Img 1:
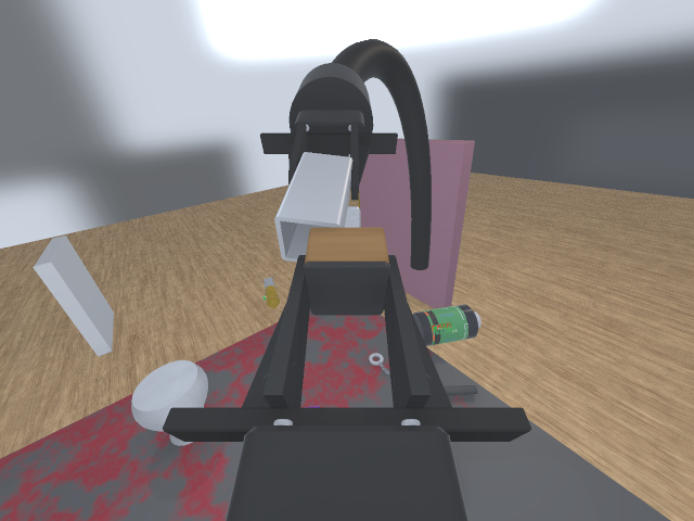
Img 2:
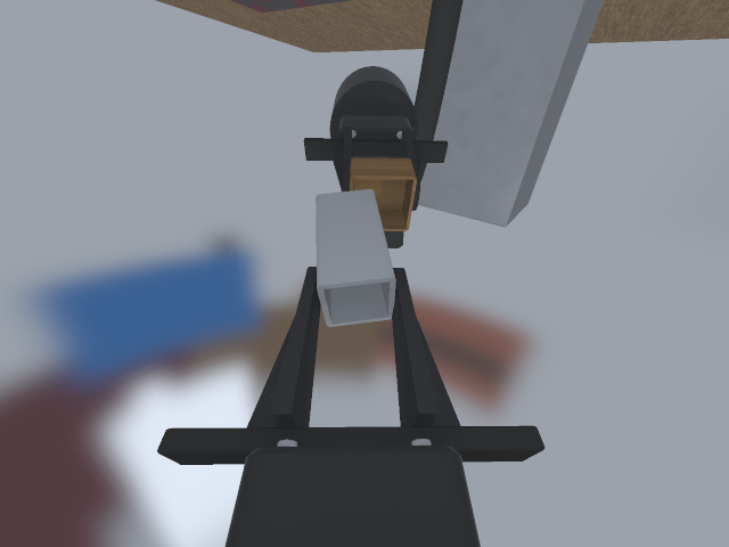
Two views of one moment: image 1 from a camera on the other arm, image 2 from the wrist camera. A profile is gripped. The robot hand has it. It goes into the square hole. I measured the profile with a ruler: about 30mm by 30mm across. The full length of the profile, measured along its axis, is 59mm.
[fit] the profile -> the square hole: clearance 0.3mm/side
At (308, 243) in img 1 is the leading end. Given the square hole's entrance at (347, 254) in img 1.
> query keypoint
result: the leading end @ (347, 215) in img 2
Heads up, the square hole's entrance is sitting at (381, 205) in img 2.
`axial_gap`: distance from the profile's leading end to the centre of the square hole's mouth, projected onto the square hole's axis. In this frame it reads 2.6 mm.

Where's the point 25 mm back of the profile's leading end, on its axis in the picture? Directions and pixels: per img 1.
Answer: (317, 211)

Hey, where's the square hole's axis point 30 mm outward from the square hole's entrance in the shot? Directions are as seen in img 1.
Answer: (347, 218)

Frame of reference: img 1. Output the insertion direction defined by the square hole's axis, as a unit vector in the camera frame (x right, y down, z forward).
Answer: [0.00, 0.71, -0.70]

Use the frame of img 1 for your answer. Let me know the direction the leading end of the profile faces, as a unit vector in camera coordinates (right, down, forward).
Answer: [-0.11, 0.75, -0.65]

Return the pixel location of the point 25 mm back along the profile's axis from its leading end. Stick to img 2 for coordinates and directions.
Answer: (351, 247)

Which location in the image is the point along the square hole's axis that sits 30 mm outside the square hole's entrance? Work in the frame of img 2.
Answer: (385, 240)

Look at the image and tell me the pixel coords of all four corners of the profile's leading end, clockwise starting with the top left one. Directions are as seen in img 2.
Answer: (315, 194), (374, 188), (374, 233), (323, 238)

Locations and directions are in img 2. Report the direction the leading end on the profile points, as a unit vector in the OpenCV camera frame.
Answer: [-0.12, -0.75, 0.65]

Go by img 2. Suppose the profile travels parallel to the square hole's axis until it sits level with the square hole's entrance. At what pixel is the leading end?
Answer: (347, 212)

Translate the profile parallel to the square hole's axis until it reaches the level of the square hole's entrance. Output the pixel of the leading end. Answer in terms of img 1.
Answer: (308, 247)

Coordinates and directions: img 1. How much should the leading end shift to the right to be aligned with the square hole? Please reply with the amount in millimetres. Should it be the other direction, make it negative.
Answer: 19.0

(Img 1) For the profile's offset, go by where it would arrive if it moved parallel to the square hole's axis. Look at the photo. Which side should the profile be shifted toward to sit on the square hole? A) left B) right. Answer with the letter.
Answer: B

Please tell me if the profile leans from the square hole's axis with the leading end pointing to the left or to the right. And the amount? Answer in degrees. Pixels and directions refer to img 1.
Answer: Left, 6 degrees

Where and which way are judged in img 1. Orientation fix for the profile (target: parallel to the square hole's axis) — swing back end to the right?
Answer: No

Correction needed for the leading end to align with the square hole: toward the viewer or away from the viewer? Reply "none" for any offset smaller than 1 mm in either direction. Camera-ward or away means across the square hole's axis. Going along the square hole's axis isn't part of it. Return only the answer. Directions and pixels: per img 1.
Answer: Away

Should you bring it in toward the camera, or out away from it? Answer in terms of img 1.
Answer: Out away from it

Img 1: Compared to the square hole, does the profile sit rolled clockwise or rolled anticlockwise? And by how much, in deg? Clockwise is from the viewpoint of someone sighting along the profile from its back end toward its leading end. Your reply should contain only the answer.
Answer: Anticlockwise, 4 degrees

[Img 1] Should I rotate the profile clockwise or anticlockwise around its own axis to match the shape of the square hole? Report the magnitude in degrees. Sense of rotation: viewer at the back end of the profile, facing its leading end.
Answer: Clockwise, 4 degrees

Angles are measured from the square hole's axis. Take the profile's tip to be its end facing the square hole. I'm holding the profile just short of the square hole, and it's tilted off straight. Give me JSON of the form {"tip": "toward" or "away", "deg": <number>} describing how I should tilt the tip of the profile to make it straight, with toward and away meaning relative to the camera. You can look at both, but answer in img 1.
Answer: {"tip": "toward", "deg": 4}

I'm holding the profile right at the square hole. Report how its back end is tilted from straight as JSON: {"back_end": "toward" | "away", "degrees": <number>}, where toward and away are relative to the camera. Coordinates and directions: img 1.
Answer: {"back_end": "toward", "degrees": 4}

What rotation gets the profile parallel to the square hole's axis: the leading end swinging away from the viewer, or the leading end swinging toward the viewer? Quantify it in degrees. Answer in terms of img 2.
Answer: Away, 4 degrees

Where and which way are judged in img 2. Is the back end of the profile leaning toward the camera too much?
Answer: No
